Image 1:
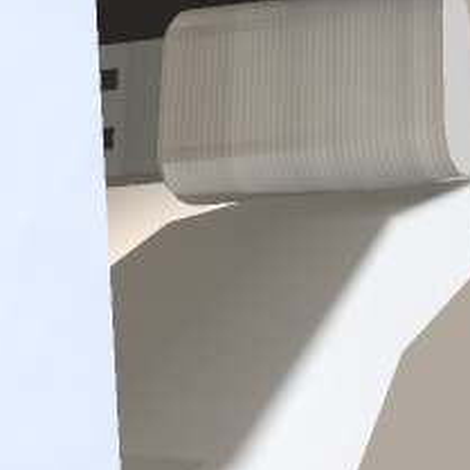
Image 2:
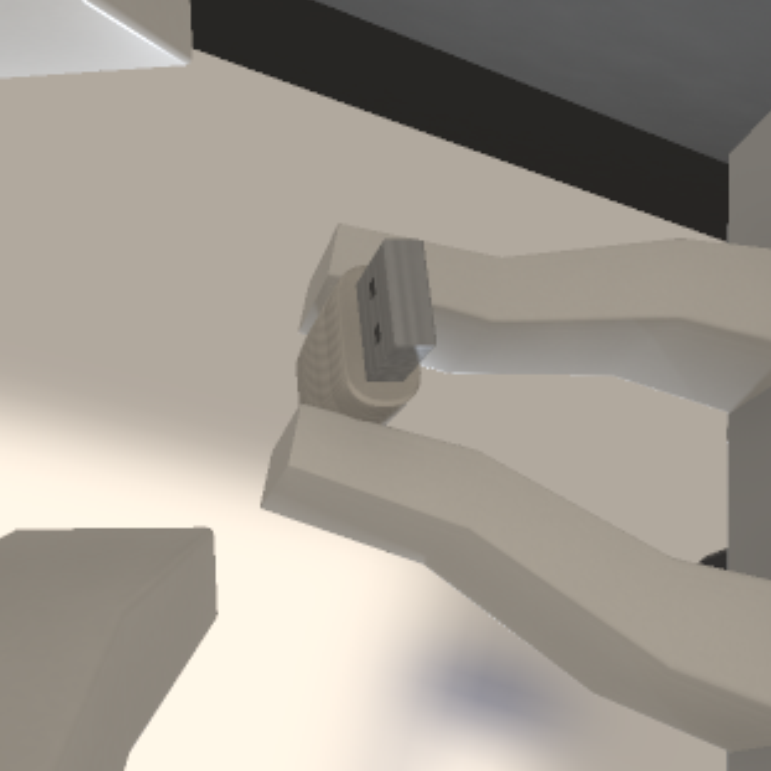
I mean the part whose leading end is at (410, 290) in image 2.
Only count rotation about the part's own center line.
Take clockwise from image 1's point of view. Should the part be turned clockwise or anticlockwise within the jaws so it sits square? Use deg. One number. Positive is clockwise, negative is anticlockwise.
-17
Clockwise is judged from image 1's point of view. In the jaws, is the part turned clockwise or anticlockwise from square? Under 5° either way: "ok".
Clockwise
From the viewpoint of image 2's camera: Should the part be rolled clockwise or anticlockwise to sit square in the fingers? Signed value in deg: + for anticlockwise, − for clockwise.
-17
